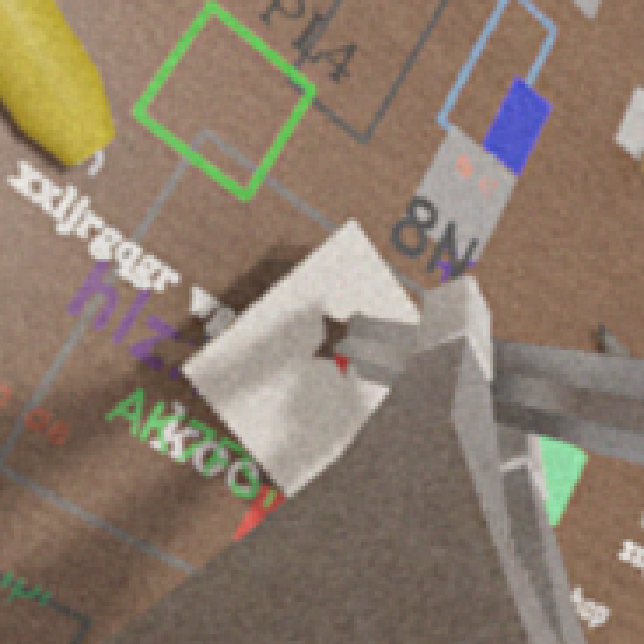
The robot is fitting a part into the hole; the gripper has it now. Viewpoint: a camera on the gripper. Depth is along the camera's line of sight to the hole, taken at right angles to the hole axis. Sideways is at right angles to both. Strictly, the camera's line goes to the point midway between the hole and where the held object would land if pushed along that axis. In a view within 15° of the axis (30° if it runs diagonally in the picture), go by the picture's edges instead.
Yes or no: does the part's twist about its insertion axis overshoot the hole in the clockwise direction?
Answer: Yes
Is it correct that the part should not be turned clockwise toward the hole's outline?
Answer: Yes
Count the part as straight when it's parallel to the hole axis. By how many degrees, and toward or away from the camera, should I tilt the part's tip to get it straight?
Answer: 8 degrees, toward the camera.
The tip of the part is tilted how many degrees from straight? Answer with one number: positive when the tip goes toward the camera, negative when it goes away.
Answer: -8°
